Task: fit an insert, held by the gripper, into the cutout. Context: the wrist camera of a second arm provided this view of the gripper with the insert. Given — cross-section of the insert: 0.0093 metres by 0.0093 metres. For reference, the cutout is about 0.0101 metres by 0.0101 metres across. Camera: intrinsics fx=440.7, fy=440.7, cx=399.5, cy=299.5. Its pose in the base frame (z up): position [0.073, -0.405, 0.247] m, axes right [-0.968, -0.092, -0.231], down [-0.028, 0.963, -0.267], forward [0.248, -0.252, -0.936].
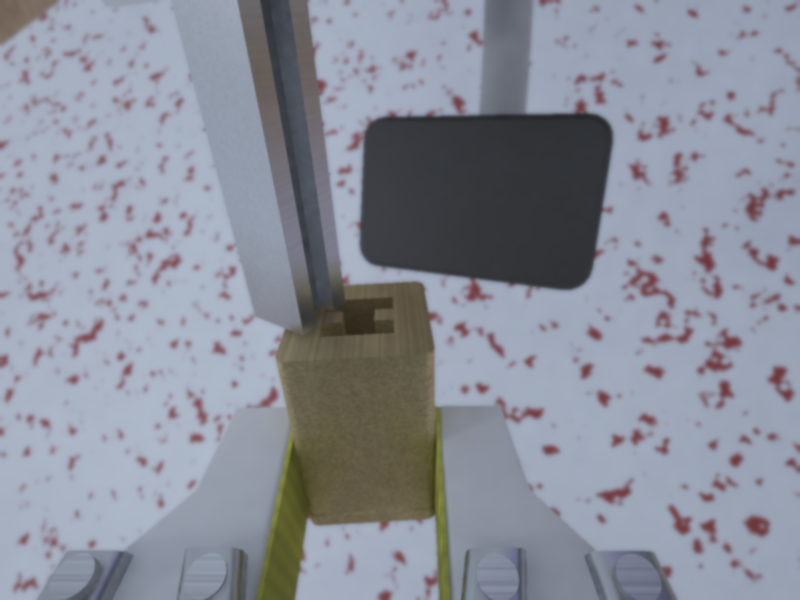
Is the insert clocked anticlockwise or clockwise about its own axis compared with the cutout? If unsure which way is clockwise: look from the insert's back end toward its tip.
Clockwise

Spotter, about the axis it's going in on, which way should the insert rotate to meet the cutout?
Counterclockwise
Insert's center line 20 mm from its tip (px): (274, 173)
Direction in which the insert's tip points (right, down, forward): [0.04, 0.83, 0.55]

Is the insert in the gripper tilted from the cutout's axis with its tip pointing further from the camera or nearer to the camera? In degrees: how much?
4° further

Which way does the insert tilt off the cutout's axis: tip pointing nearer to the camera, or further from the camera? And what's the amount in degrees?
4° further

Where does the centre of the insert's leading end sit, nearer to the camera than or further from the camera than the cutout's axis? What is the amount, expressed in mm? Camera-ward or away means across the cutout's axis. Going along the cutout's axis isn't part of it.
3 mm further

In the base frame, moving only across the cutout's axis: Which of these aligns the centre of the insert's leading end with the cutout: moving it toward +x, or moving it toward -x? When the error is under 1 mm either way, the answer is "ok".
-x

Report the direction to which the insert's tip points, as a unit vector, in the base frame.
[0.08, 0.66, -0.75]

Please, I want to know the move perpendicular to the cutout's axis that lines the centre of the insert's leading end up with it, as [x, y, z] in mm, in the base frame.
[-8.5, -0.1, -0.8]

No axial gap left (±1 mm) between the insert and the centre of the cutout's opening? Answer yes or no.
Yes
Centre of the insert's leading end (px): (301, 309)
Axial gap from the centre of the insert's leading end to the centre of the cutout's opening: 1 mm

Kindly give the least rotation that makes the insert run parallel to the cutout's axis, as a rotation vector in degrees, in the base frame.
[4, 1, 1]

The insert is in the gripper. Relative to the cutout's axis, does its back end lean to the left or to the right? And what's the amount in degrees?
1° left

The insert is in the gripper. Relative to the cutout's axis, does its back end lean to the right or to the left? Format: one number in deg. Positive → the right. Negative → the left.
-1

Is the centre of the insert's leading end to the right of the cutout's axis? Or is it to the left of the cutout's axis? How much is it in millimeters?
8 mm left

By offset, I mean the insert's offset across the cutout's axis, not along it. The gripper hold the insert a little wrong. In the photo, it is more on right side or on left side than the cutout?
Left side
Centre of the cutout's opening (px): (358, 315)
